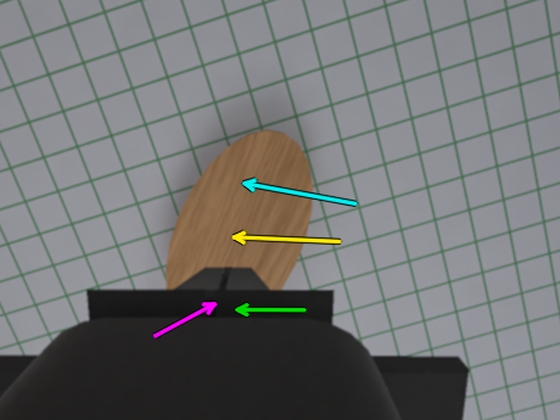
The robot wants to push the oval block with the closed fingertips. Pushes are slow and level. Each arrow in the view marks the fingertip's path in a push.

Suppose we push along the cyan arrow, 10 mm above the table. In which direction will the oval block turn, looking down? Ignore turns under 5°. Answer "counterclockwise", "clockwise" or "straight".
counterclockwise
